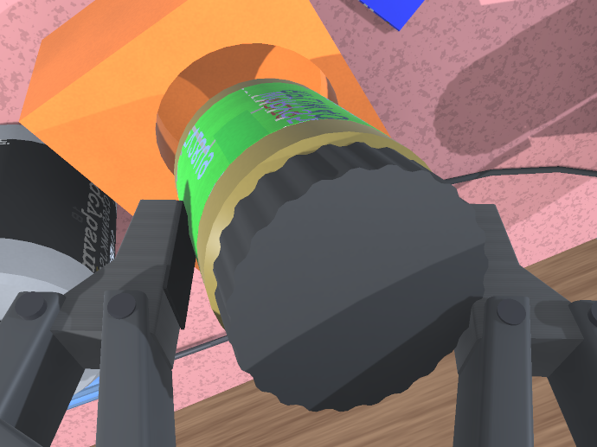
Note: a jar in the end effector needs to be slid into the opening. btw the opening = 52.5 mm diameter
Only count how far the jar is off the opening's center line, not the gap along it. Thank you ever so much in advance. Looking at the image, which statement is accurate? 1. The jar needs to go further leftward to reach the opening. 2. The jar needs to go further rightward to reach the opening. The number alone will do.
1

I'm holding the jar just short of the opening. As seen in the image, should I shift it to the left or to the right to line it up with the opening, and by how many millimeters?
To the left, 1 mm

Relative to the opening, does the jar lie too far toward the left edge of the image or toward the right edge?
It lies too far toward the right edge.

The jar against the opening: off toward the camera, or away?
toward the camera

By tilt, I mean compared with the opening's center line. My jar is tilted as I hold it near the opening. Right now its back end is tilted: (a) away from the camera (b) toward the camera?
b

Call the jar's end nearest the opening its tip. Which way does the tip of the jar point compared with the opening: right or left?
Left

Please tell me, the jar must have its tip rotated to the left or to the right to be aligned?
To the right.
